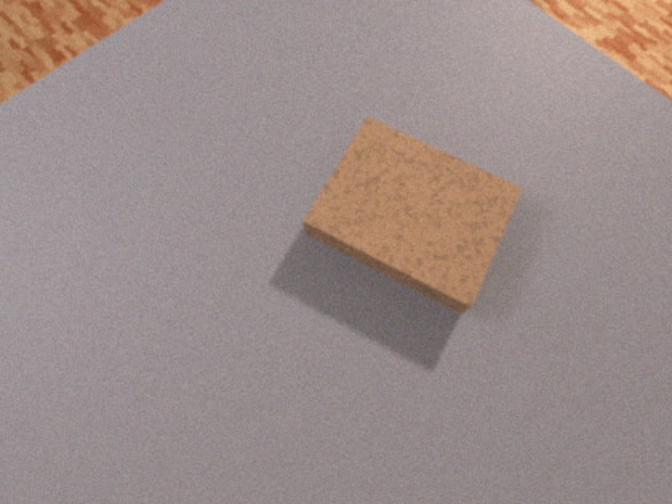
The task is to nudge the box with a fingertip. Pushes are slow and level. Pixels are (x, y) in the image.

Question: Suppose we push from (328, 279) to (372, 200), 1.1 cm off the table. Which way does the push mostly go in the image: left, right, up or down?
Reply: up

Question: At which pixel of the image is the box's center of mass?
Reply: (412, 211)

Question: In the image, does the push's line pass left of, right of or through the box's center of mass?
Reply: Left of it

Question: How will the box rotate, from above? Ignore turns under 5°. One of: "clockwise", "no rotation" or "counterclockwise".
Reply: clockwise
